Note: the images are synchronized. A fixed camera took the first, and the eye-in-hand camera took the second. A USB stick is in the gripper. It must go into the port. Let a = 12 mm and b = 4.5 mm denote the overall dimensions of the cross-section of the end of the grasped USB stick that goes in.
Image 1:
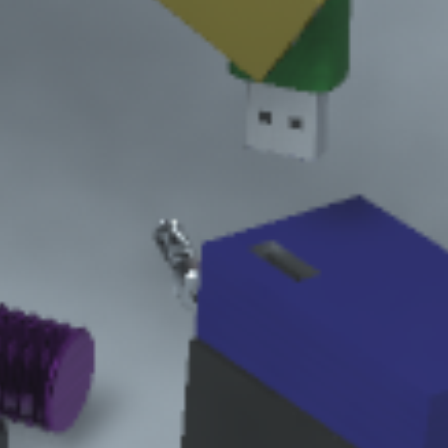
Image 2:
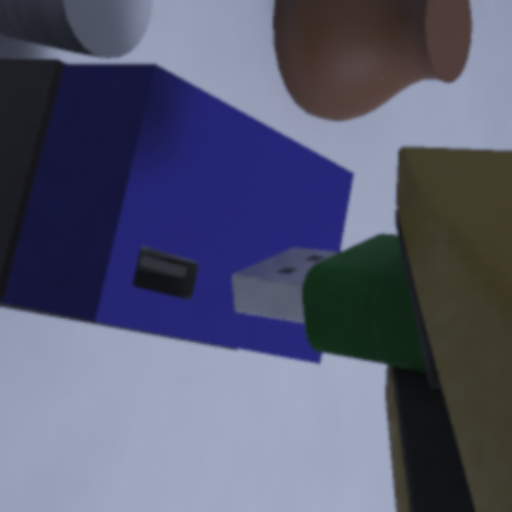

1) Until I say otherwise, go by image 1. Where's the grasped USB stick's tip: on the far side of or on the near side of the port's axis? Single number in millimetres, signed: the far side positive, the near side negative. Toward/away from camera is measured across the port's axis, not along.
3.2
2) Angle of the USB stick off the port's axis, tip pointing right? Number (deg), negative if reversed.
3
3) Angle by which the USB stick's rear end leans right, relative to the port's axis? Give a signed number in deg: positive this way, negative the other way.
-3
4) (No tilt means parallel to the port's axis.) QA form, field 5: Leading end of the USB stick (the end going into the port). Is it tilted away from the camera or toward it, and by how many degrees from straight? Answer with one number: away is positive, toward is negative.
-4°
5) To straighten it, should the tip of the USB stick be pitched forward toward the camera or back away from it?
The tip should be pitched back away from the camera.
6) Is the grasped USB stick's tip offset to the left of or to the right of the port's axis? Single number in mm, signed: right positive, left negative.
-1.4
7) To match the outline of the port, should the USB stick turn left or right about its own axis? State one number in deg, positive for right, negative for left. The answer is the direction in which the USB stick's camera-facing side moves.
-26
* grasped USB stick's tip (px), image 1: [285, 150]
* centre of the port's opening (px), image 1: [284, 261]
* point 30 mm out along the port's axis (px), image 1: [301, 85]
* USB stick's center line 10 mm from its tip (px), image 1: [287, 89]
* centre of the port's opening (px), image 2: [167, 274]
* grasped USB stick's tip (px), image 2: [264, 278]
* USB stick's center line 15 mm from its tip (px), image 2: [371, 292]
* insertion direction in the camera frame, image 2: [-0.84, -0.03, 0.54]
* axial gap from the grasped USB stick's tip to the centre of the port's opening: 17.3 mm
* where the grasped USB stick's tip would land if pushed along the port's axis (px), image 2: [153, 261]
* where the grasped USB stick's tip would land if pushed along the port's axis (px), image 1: [276, 250]
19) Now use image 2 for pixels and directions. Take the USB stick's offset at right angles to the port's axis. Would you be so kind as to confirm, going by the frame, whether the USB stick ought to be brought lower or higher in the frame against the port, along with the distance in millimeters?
Lower, 1.3 mm
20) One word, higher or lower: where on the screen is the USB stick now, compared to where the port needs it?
higher
